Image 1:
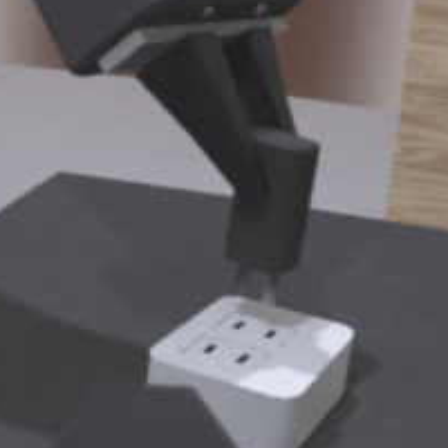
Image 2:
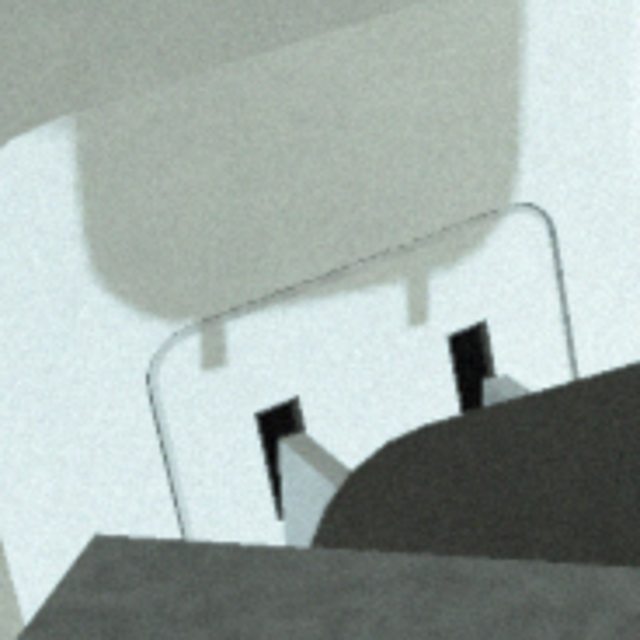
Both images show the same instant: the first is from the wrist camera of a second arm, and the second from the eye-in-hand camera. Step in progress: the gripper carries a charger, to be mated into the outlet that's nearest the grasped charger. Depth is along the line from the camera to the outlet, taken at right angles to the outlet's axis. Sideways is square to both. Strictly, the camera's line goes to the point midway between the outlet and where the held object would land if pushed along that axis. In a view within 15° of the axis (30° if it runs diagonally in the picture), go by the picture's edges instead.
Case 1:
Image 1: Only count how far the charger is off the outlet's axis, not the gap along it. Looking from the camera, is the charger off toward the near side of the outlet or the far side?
Far side
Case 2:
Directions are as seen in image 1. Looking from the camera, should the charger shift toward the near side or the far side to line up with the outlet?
Near side
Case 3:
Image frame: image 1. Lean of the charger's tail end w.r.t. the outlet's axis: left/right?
Right
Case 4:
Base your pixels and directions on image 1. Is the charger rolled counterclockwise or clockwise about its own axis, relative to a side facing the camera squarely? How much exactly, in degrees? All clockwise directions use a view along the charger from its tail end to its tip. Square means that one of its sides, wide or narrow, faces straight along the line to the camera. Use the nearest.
28° clockwise
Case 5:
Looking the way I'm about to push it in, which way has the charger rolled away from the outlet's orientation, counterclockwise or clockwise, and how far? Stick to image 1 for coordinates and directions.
Clockwise, 9°.
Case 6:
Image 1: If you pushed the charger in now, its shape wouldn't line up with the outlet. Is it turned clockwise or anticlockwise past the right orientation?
It's turned clockwise past it.
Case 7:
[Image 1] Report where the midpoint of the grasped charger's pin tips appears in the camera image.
(253, 299)
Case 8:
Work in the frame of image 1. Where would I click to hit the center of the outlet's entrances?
(254, 329)
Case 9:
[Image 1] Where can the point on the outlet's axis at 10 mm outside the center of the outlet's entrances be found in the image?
(258, 304)
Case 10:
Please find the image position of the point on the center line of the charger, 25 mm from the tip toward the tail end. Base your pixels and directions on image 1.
(265, 236)
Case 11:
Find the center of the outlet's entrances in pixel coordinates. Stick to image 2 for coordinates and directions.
(384, 418)
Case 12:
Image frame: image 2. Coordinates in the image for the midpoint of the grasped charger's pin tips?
(395, 454)
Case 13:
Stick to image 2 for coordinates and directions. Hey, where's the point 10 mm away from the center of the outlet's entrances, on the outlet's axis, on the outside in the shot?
(456, 485)
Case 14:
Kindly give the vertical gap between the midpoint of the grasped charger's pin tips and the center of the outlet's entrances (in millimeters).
10
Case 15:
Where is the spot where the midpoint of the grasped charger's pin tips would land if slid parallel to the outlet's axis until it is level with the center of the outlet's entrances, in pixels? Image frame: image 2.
(326, 388)
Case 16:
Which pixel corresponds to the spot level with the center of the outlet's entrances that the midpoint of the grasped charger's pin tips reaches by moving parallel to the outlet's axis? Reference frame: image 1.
(250, 324)
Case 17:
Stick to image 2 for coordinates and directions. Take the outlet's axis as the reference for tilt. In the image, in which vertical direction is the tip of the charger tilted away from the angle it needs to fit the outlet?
Down
